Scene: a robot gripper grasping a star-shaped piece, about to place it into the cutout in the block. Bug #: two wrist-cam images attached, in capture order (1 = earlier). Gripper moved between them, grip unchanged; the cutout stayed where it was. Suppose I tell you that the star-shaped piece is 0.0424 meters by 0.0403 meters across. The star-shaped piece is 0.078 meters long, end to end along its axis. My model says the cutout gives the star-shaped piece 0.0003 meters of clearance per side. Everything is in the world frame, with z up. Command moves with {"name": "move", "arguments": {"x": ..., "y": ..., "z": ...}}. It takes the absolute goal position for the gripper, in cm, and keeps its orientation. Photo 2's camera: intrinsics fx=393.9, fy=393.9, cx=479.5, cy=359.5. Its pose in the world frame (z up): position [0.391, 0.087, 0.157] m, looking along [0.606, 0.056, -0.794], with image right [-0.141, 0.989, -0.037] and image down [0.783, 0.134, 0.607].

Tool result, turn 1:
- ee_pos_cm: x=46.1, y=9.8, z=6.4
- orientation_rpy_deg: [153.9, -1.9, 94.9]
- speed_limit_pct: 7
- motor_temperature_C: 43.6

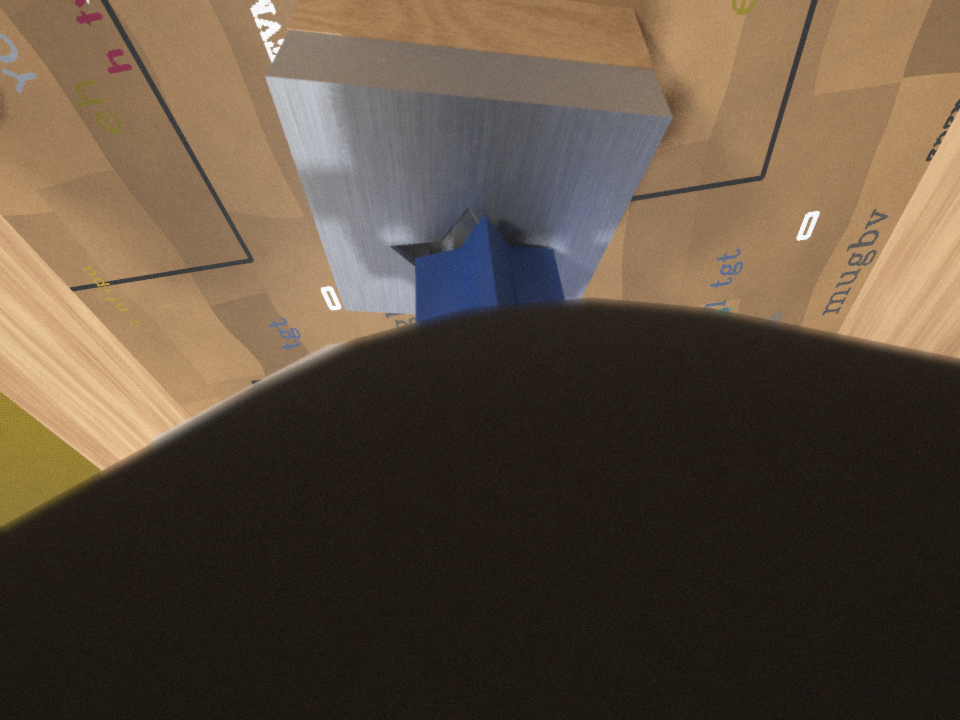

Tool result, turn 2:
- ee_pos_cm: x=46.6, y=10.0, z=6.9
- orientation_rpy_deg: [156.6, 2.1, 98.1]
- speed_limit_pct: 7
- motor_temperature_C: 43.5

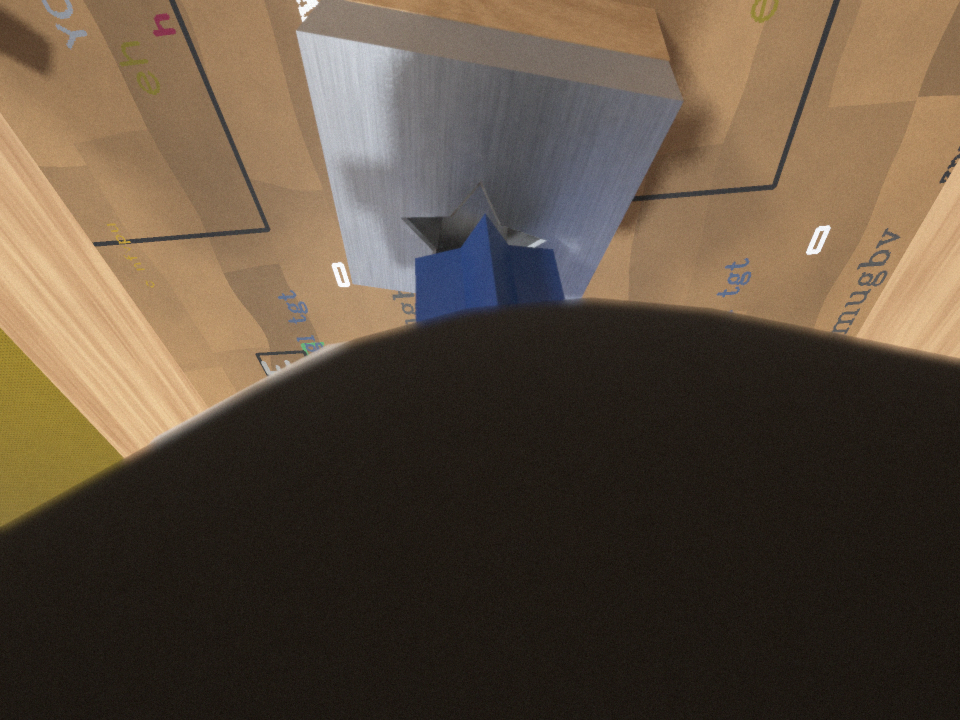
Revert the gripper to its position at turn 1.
{"name": "move", "arguments": {"x": 46.1, "y": 9.8, "z": 6.4}}
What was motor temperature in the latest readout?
43.5 C
